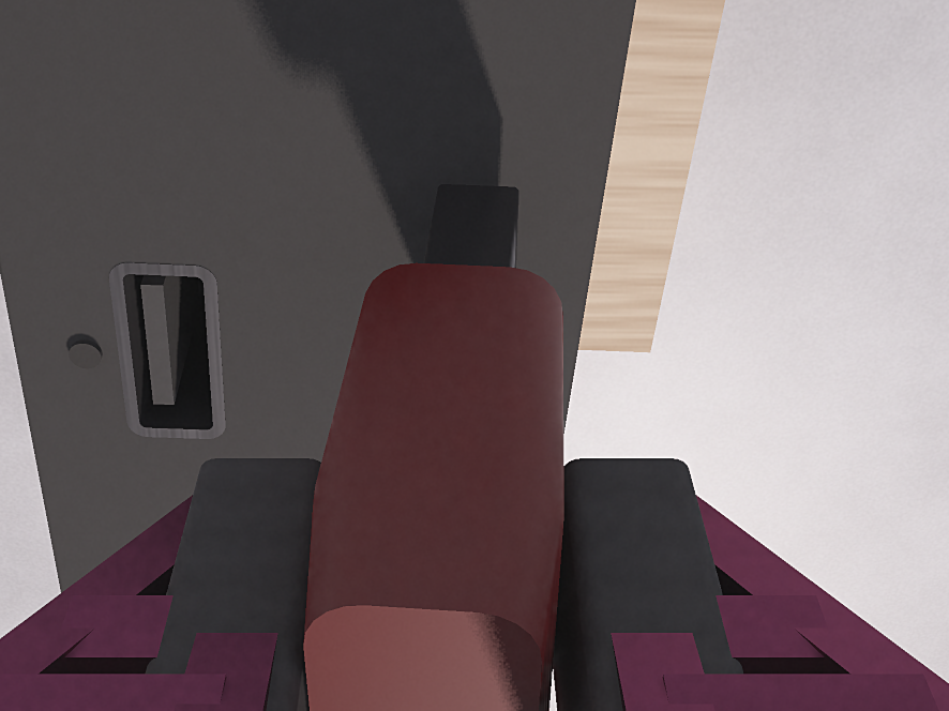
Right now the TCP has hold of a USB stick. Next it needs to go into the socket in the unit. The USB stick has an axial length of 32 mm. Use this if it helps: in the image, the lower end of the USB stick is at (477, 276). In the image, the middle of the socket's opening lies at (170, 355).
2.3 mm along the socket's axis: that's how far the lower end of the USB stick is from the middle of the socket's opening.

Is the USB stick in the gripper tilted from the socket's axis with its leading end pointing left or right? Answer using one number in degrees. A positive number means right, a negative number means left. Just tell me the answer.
6

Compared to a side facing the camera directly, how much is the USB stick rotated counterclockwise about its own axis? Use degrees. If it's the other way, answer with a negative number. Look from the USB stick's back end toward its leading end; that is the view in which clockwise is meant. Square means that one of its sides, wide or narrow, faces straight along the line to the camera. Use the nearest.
5

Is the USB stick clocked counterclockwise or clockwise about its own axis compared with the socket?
Counterclockwise

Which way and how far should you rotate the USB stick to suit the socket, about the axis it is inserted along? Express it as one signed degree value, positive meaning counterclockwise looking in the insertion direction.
-4°

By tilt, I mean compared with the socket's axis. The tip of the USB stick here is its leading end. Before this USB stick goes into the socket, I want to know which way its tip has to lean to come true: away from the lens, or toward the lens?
Toward the lens

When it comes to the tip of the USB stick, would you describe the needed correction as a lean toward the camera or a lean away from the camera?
Toward

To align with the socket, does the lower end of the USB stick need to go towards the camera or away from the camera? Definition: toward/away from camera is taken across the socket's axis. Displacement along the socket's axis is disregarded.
Away

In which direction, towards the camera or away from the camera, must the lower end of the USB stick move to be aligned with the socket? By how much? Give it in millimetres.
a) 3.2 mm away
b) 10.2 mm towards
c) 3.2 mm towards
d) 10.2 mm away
d

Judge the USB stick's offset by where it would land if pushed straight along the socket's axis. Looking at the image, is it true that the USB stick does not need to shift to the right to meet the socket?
Yes

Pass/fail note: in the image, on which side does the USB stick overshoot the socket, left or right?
Right

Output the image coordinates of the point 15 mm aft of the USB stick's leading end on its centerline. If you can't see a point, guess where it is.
(458, 442)

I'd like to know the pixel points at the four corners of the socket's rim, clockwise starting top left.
(122, 273), (203, 276), (213, 429), (140, 427)

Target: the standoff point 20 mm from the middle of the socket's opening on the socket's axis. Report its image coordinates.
(100, 609)

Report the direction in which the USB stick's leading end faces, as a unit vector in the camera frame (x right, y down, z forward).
[0.08, -0.54, 0.84]

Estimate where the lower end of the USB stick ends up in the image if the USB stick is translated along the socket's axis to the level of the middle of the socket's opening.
(475, 254)

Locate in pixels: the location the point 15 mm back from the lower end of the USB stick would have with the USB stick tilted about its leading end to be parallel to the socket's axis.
(490, 455)

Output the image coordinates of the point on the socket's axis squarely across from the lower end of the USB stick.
(163, 378)
